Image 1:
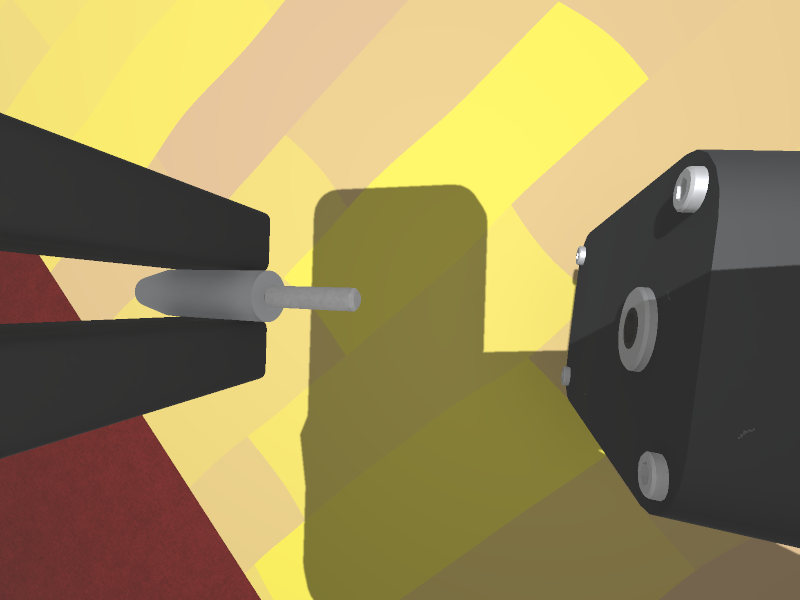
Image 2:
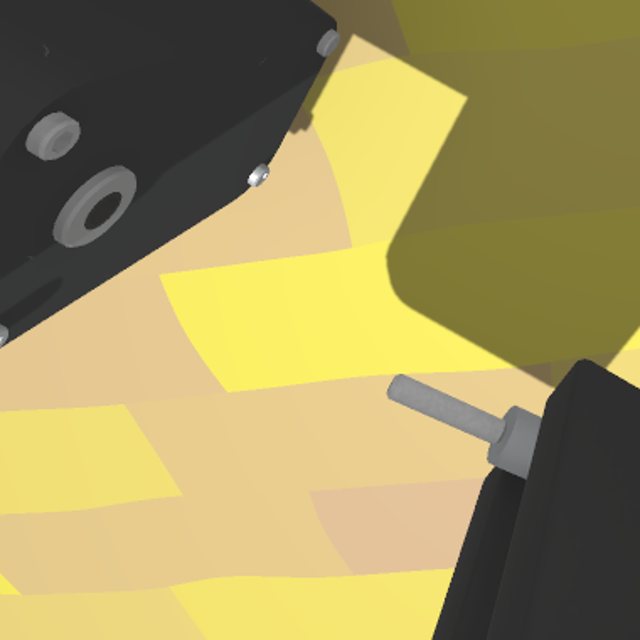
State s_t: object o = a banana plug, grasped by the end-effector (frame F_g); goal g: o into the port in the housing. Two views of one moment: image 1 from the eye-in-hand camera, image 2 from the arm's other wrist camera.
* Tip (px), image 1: (357, 299)
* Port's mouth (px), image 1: (630, 328)
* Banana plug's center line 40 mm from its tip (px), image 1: (180, 292)
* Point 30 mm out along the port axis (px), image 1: (425, 303)
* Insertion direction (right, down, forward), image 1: [0.96, 0.12, -0.25]
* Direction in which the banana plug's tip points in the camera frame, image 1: [0.94, 0.04, -0.35]
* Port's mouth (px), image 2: (103, 210)
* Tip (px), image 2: (391, 384)
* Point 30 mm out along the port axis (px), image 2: (317, 340)
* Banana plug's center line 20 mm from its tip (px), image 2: (513, 439)
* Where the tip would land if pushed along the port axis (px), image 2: (101, 208)
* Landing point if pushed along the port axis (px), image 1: (631, 333)
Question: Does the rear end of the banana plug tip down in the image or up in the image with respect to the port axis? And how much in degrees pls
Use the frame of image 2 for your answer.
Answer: Up, 7°
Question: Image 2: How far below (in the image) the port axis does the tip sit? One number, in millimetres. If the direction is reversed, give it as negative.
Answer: 0
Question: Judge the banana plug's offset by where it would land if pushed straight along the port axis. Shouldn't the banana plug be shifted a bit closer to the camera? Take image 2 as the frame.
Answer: No
